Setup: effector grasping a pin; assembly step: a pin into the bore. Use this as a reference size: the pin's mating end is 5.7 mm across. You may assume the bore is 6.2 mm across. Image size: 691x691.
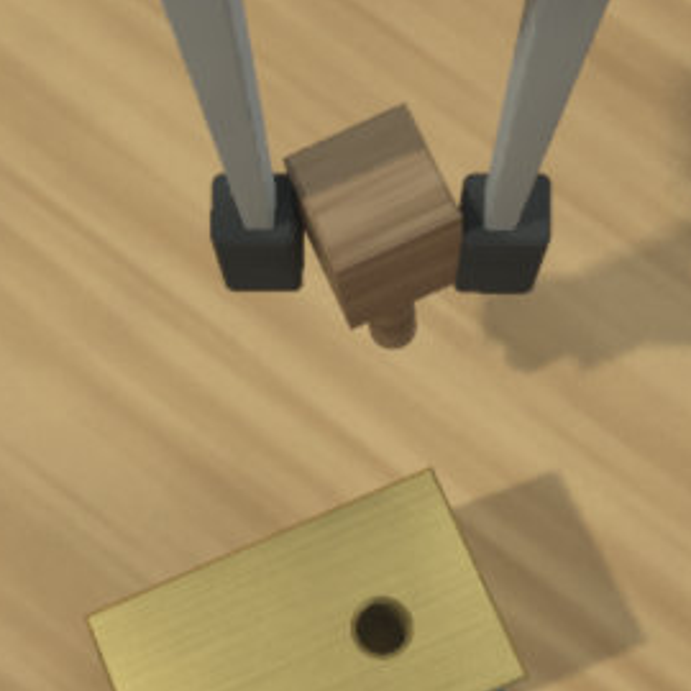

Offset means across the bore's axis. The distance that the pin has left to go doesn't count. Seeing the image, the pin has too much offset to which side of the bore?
The right
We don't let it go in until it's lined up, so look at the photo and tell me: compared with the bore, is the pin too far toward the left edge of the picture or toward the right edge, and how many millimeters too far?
Toward the right edge, 1.9 mm
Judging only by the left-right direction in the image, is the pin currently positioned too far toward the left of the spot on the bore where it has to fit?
No
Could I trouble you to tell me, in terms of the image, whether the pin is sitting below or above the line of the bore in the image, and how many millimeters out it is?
Above, 36.0 mm
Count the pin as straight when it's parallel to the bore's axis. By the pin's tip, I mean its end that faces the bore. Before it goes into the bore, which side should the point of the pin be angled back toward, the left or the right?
It should be angled back toward the left.
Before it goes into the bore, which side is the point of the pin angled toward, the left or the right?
It's angled toward the right.
